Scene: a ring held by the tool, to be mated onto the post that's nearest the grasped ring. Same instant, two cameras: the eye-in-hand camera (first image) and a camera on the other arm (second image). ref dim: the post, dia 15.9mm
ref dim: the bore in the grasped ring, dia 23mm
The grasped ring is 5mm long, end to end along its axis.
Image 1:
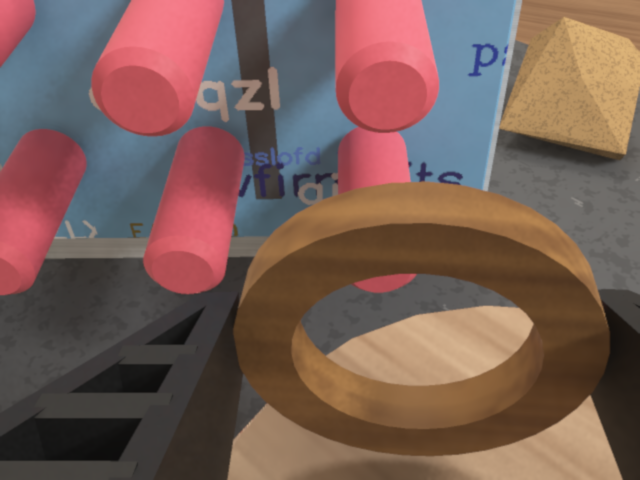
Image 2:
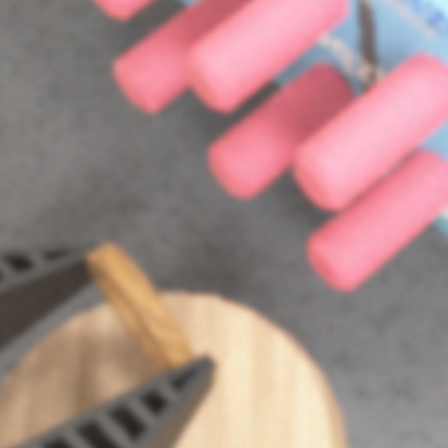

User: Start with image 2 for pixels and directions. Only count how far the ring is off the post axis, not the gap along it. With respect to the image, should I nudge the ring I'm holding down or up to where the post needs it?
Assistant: down
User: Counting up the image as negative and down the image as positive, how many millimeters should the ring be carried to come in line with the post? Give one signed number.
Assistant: +1 mm
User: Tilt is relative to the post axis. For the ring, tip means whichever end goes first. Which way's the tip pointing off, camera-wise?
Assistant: Toward the camera.
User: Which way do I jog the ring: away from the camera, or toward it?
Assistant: away
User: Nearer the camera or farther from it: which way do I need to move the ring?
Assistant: Farther from it.
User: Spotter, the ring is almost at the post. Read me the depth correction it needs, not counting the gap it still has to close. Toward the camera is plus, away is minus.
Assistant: -2 mm
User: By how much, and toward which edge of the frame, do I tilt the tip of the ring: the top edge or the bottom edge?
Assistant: 4° toward the top edge
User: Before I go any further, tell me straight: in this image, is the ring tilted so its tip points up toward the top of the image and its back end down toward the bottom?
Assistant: No
